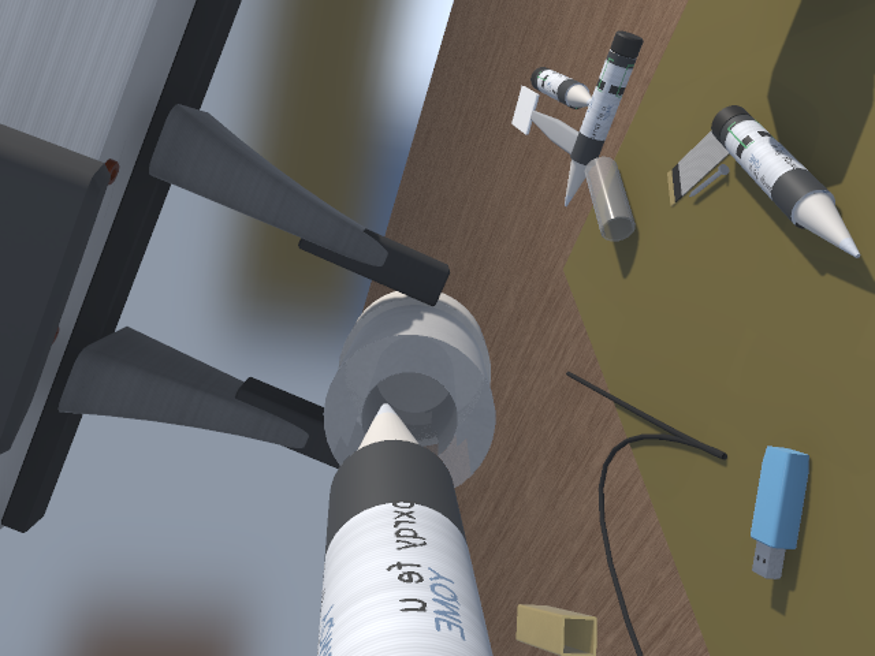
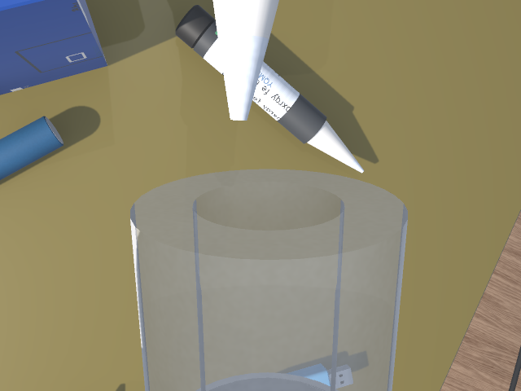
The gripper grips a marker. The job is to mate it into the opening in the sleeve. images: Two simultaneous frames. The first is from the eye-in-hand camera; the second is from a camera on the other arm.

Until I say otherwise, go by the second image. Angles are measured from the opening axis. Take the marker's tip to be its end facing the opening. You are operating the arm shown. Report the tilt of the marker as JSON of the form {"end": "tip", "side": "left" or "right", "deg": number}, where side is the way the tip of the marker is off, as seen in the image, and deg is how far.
{"end": "tip", "side": "left", "deg": 4}
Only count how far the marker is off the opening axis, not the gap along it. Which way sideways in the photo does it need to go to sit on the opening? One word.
right
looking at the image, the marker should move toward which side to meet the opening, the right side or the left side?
the right side
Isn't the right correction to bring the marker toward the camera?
No
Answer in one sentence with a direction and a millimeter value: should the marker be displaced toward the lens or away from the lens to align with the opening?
It should be displaced 5.2 mm away from the lens.
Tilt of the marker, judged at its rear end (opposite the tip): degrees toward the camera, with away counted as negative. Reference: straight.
-7°
